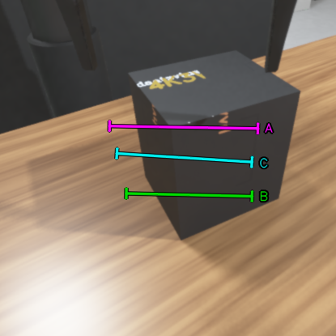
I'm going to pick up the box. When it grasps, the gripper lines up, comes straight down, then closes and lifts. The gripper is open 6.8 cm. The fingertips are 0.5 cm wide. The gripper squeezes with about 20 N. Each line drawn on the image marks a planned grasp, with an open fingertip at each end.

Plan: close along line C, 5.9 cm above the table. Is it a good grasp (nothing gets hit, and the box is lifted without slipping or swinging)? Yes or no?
No
